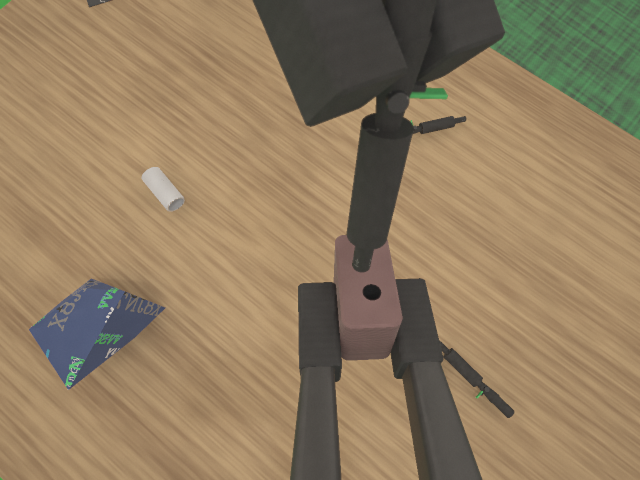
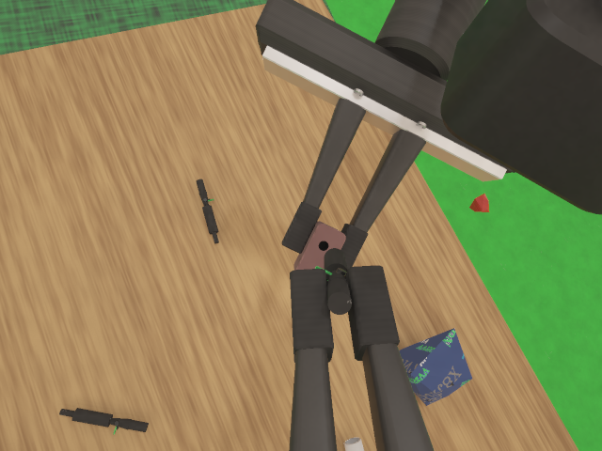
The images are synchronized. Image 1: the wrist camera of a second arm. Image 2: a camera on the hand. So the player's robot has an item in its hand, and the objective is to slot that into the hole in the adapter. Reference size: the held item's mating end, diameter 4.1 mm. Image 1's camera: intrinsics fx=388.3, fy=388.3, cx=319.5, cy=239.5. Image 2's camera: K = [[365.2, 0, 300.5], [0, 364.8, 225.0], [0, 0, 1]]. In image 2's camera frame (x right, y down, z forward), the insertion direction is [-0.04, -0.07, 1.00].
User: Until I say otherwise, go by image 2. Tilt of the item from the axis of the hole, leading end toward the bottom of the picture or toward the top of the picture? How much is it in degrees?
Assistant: 4° up
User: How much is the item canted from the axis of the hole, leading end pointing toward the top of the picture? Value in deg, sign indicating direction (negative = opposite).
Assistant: 4
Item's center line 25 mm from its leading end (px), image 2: (335, 268)
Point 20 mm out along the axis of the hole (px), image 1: (381, 243)
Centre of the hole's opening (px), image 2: (323, 245)
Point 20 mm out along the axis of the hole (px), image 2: (328, 252)
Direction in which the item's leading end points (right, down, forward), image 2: [0.06, -0.14, 0.99]
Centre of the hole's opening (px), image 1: (371, 292)
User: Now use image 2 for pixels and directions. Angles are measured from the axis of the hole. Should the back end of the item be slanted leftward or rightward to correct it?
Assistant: It should be slanted rightward.
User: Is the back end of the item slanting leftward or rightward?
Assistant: It slants leftward.
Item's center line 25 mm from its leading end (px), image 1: (378, 174)
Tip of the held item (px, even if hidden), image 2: (333, 253)
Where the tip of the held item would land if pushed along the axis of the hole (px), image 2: (330, 249)
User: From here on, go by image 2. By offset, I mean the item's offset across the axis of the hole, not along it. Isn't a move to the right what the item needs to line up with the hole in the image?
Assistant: No
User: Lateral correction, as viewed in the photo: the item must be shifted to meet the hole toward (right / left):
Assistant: Left
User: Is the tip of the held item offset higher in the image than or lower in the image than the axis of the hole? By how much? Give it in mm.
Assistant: 1.6 mm lower
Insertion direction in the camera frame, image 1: [0.01, 0.61, 0.79]
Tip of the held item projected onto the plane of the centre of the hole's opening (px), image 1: (357, 292)
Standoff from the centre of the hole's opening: 12.0 mm
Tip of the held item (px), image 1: (361, 265)
